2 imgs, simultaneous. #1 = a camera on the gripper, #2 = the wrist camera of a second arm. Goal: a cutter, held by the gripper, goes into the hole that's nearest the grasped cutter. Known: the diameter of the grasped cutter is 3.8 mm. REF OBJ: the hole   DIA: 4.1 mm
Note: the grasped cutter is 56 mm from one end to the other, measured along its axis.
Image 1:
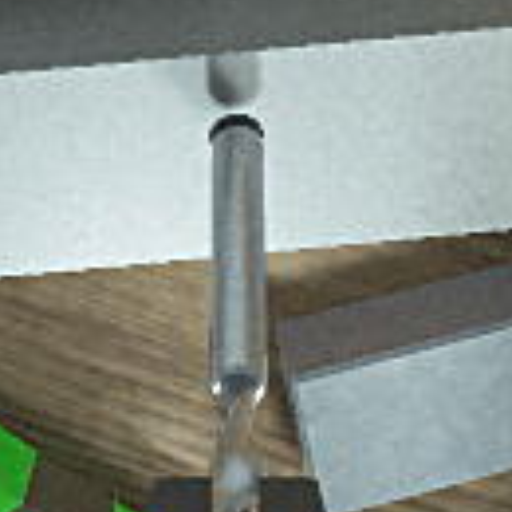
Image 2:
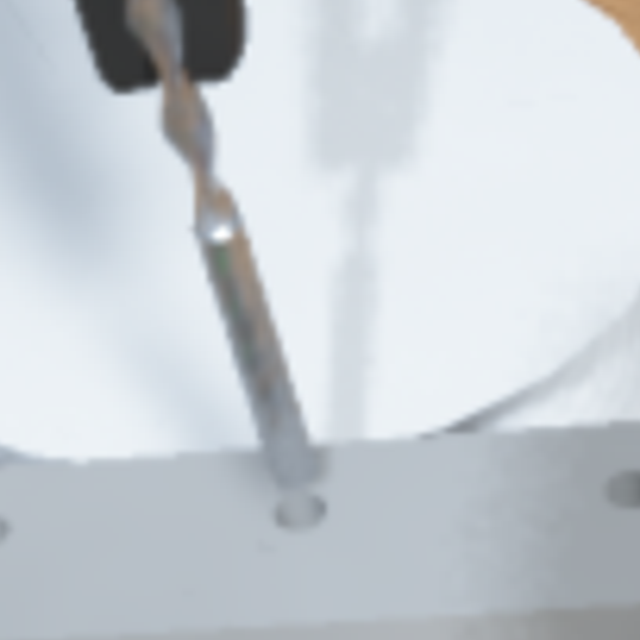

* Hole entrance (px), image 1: [236, 135]
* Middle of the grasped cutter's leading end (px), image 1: [237, 143]
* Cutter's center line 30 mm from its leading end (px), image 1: [238, 445]
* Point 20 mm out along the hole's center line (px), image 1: [255, 322]
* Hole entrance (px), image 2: [300, 512]
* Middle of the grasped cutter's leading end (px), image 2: [296, 475]
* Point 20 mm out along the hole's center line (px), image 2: [254, 311]
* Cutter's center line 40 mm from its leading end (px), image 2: [164, 52]
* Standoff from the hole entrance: 3 mm
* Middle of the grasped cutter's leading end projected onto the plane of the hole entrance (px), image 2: [302, 499]
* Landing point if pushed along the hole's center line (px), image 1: [235, 121]

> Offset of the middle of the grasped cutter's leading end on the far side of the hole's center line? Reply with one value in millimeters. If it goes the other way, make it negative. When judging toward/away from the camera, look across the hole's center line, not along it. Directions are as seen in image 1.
-1
